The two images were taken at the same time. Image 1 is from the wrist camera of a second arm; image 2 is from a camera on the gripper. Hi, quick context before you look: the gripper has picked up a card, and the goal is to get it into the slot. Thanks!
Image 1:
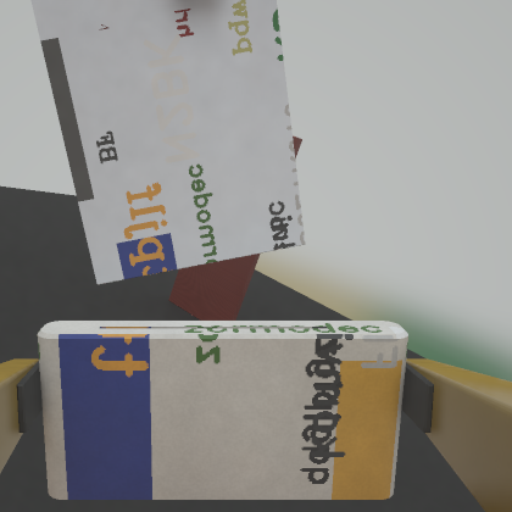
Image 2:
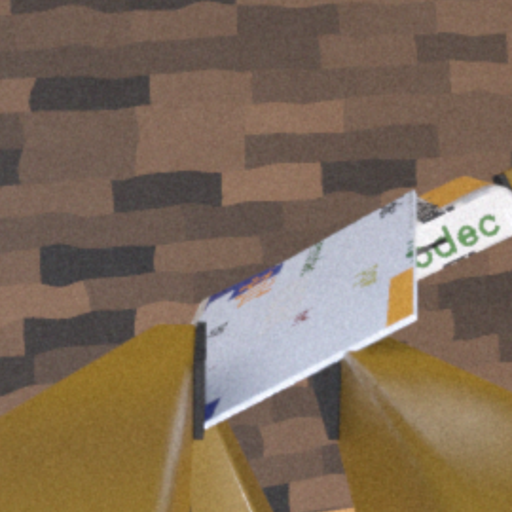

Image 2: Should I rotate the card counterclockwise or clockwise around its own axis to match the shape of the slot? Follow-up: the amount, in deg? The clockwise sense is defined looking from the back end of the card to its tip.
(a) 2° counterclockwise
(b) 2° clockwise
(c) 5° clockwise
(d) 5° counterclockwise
c

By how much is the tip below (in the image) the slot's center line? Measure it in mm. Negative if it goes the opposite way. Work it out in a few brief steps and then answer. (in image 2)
Tip at (309, 249), slot at (342, 288)
Gap along the axis ≈ 12.6 mm
Pushed straight in, it lands at (308, 243)
Its miss has a component of 45.2 px toward the top of the picture
Scale that way ≈ 4.12 px/mm
Offset = 45.2 / 4.12 = 11.0 mm
Answer: -11.0

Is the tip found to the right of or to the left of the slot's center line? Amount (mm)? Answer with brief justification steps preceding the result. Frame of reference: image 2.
Tip at (309, 249), slot at (342, 288)
Gap along the axis ≈ 12.6 mm
Pushed straight in, it lands at (308, 243)
Its miss has a component of 34.9 px left
Scale that way ≈ 4.18 px/mm
Offset = 34.9 / 4.18 = 8.3 mm
Answer: Left, 8.3 mm

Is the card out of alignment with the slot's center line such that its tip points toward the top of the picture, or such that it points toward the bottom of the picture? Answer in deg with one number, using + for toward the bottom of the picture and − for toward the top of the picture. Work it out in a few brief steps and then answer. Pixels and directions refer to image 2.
Tip at (309, 249)
50 mm back along its center line: (281, 321)
If it were straight, that would be at (317, 286)
The difference has a component of 36.5 px toward the bottom of the picture
At about 5.55 px/mm, that's 36.5 / 5.55 = 6.6 mm
Its back end leans asin(6.6 / 50) = 8° that way, so its tip points toward the top of the picture
Answer: -8

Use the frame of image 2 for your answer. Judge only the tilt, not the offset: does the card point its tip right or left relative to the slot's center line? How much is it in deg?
Right, 7°

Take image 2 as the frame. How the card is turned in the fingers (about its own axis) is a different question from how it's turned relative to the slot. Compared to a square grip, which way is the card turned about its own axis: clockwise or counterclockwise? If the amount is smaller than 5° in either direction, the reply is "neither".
Counterclockwise
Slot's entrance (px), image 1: (213, 327)
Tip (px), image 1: (201, 264)
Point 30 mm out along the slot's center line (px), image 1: (214, 201)
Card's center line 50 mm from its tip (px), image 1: (165, 56)
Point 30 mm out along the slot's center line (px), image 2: (351, 312)
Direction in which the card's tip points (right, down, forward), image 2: [0.18, -0.24, 0.95]
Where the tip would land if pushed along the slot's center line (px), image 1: (201, 311)
